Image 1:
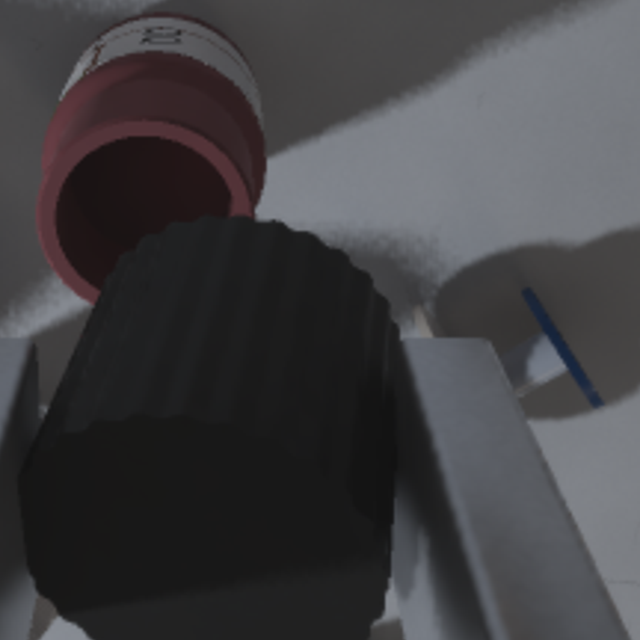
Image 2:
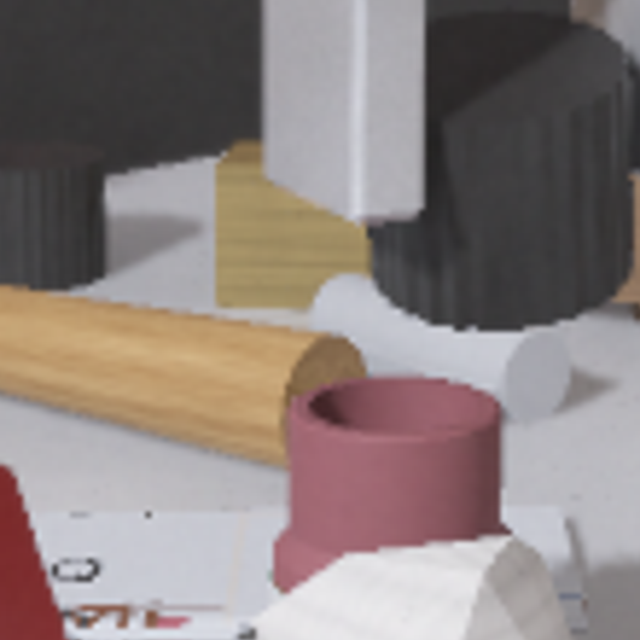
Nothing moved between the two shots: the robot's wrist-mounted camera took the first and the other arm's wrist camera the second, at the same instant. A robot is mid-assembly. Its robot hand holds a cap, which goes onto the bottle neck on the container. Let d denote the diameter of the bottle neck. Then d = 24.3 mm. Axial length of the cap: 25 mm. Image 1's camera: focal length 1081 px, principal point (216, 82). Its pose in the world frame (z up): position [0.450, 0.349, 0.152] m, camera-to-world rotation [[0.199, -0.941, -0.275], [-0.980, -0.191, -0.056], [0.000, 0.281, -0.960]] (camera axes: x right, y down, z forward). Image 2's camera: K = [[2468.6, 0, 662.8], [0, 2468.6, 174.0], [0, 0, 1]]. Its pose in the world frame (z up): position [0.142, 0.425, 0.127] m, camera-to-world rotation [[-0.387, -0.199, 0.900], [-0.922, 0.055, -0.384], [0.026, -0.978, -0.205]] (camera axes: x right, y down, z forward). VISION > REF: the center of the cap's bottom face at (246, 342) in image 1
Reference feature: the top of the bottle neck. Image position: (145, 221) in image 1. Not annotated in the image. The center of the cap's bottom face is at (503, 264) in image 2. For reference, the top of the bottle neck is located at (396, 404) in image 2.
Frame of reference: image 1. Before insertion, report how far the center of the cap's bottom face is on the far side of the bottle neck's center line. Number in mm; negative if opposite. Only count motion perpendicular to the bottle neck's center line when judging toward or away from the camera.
+5.0
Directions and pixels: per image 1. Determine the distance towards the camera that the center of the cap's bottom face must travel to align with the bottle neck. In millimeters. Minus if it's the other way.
+5.0
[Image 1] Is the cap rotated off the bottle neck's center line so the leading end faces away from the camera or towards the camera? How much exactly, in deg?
towards, 12°
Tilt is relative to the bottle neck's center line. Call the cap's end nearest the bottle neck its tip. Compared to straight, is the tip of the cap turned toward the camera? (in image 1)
Yes
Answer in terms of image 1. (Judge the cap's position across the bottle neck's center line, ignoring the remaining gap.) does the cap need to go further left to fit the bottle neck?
yes
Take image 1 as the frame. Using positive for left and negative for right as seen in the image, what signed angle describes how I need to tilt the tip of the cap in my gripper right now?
10°
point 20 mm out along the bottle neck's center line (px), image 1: (131, 309)
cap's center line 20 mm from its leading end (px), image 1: (205, 508)
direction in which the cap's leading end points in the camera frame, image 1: [0.19, -0.46, 0.87]
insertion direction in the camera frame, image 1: [0.00, -0.28, 0.96]
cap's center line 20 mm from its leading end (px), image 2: (494, 105)
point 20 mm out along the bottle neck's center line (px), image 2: (396, 234)
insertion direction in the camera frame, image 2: [-0.03, 0.98, 0.20]
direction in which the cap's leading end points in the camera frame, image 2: [0.02, 0.89, 0.46]
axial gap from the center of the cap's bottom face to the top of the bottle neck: 16.4 mm
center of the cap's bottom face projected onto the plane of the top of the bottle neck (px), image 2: (501, 403)
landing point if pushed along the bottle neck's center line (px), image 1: (242, 267)
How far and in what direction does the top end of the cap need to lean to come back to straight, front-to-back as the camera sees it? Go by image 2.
15° away from the camera
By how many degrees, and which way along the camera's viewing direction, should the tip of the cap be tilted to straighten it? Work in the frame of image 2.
15° toward the camera
